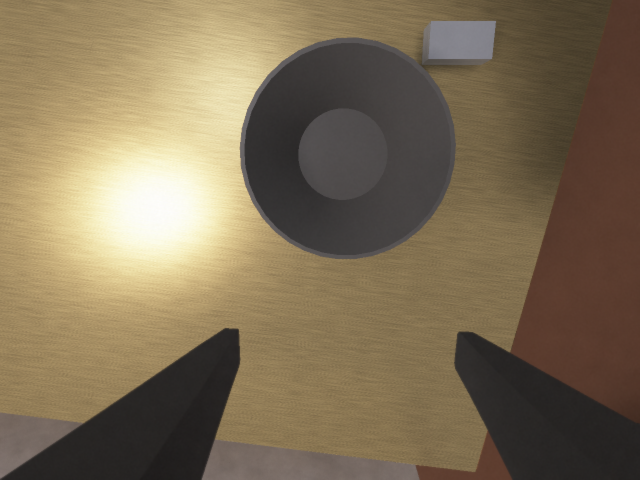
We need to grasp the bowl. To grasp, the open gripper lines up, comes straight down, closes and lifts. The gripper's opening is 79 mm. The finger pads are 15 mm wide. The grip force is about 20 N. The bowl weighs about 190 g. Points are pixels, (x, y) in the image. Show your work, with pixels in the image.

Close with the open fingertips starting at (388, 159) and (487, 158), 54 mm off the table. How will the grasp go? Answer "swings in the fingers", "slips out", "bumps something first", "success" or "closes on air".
Way in: clear.
The fingers overlap it by 15 mm from their tips.
Width at the pads: 12 mm
Once gripped, the pads press on it about 15° from head-on.
Weight: about 190 g
Center of mass: (344, 155), 76 mm horizontally from the middle of where it's gripped
That's more twist than the pads can resist.
Answer: swings in the fingers
